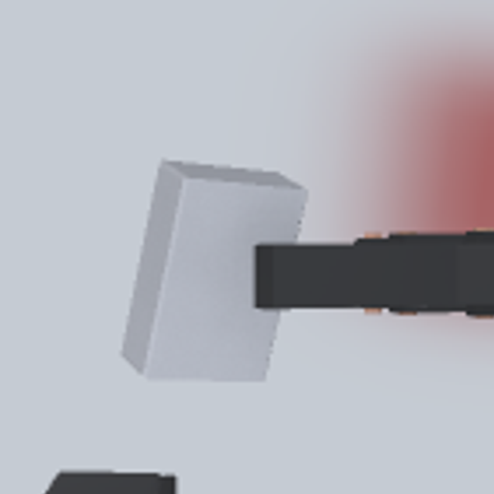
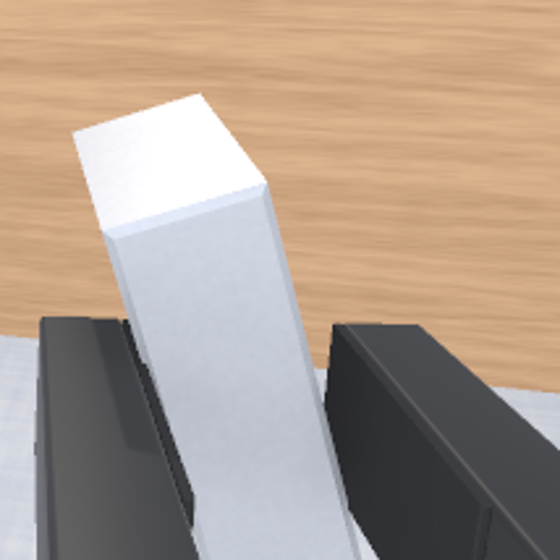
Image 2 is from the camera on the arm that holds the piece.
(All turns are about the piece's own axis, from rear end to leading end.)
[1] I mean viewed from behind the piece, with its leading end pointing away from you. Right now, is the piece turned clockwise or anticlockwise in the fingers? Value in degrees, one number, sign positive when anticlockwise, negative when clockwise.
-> 19.2
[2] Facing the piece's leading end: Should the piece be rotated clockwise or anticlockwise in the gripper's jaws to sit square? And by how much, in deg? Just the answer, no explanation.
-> 19.2 degrees anticlockwise
